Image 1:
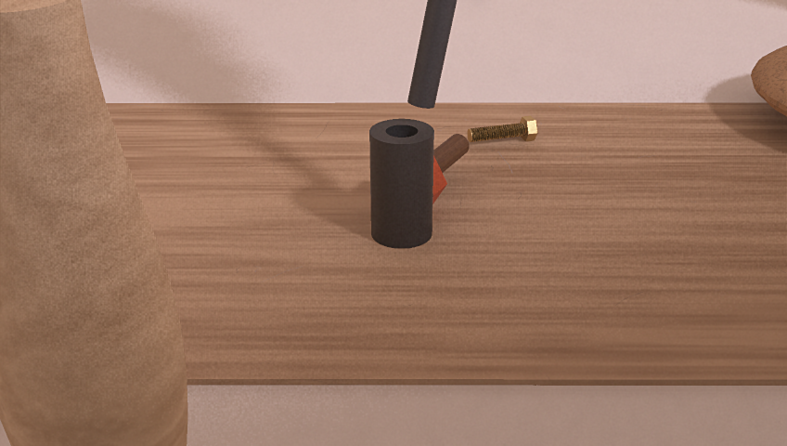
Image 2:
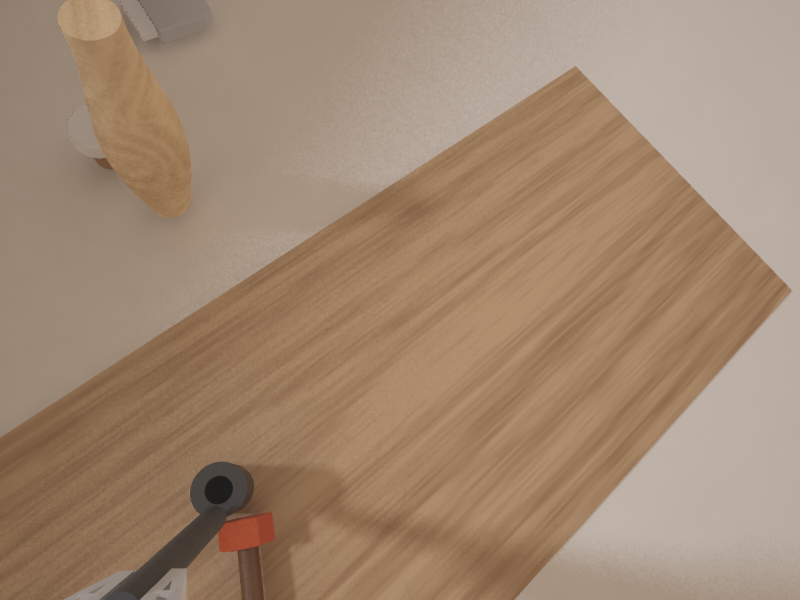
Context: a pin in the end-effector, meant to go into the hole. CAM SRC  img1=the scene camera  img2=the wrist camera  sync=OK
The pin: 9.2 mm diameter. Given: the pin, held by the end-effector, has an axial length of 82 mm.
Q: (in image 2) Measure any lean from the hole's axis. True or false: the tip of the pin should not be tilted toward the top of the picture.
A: True

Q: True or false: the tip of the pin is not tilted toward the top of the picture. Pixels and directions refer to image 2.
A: False

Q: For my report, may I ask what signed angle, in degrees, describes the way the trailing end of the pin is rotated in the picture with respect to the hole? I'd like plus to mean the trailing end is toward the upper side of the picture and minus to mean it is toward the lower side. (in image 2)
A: -10°

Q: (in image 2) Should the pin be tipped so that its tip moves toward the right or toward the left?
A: Its tip should move toward the left.

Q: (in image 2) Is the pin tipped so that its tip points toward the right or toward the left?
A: Its tip points toward the right.

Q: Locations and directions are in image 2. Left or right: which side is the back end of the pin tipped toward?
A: Left

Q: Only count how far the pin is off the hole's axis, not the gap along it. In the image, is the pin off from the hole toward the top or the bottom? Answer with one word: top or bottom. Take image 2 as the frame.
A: bottom
